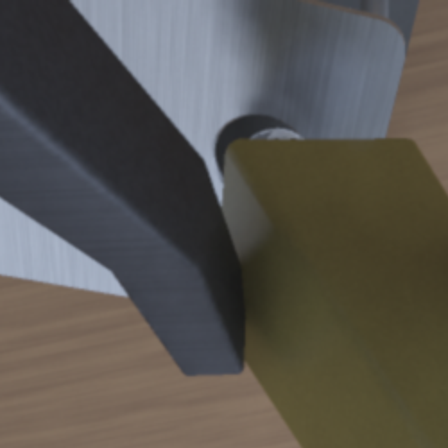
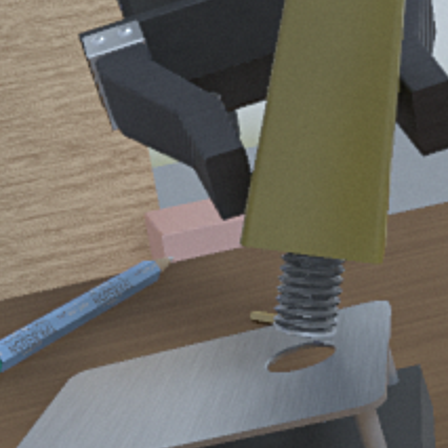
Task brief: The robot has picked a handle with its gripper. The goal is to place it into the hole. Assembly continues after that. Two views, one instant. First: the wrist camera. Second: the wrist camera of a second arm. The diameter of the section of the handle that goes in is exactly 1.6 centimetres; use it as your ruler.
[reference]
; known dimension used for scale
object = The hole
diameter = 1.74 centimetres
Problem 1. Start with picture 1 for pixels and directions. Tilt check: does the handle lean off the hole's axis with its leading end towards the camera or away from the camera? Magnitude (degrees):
away, 7.3 degrees

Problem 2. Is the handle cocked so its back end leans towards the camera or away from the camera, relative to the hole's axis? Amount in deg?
towards, 7.3 degrees

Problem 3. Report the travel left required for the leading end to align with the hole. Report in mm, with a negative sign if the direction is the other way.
2.2

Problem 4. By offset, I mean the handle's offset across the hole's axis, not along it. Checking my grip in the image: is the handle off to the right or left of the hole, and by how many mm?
Right, 2.2 mm

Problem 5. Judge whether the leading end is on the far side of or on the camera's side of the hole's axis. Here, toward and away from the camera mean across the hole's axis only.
camera's side

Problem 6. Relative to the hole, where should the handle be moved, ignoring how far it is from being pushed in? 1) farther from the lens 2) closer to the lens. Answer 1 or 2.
1
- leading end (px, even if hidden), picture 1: x=271, y=168
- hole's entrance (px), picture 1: x=260, y=160
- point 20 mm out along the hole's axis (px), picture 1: x=250, y=226
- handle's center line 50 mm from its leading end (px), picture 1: x=378, y=335
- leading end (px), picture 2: x=304, y=330
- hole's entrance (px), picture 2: x=300, y=356
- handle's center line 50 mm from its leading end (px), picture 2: x=331, y=123
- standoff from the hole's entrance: 5.5 mm
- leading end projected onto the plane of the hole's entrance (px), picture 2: x=310, y=350
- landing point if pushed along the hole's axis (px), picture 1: x=274, y=151
